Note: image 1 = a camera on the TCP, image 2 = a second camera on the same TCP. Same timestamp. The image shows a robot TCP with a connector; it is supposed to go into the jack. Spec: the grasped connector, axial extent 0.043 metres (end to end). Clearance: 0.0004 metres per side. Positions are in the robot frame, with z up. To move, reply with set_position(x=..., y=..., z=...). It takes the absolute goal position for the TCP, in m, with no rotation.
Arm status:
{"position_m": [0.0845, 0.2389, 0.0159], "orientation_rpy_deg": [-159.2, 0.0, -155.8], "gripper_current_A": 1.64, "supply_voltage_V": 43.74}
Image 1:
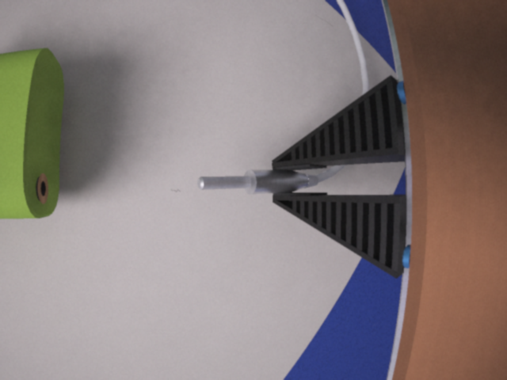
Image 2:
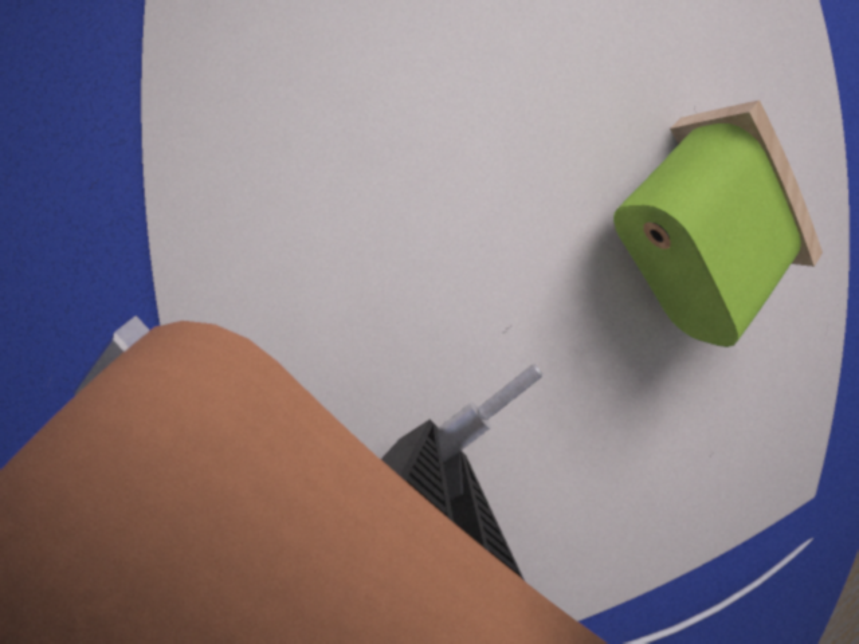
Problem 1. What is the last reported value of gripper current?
1.64 A
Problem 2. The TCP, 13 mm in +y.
set_position(x=0.0845, y=0.2519, z=0.0159)
